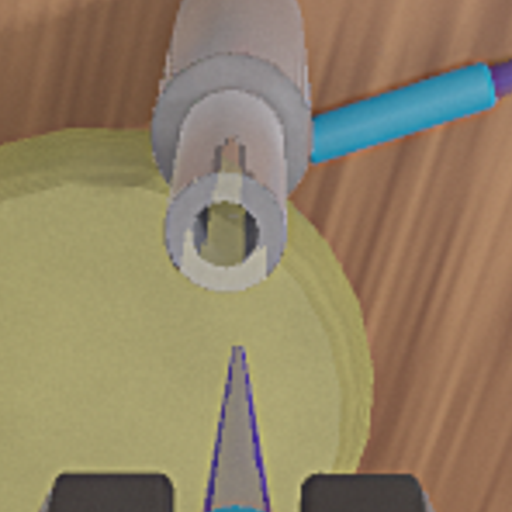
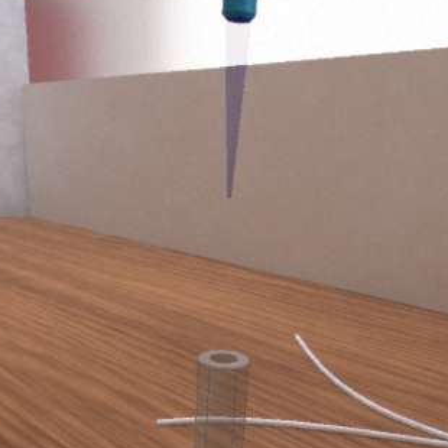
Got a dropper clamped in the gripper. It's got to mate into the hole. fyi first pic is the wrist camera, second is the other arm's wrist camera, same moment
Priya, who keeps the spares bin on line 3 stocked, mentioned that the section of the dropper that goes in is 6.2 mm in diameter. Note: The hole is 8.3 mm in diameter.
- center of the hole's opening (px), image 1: (225, 234)
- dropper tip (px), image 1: (238, 351)
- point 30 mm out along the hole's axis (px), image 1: (218, 322)
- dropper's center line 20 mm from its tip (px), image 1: (237, 435)
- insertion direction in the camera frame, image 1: [0.02, -0.52, 0.86]
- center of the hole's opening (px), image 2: (223, 358)
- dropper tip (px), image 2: (229, 197)
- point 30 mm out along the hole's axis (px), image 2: (230, 254)
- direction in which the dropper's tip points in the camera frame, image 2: [-0.06, 0.94, 0.33]
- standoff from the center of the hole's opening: 44.5 mm
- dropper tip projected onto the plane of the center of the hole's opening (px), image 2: (220, 354)
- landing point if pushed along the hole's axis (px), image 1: (243, 213)
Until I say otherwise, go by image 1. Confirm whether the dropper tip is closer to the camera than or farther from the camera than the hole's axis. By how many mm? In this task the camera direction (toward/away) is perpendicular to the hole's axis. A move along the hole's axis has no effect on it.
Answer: 2.7 mm closer
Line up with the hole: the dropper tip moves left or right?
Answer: left
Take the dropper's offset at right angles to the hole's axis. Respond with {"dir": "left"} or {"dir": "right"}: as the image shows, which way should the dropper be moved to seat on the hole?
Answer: {"dir": "left"}
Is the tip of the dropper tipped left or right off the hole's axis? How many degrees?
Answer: 1 degree left
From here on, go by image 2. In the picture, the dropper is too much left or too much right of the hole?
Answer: Too much left
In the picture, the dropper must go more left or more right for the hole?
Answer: More right
